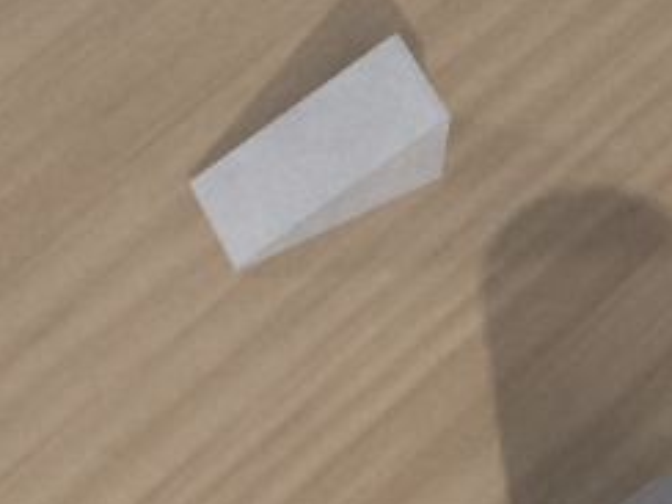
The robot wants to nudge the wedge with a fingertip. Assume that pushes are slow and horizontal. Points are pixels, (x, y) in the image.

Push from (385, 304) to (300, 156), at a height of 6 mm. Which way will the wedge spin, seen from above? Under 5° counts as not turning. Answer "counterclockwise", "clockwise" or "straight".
clockwise
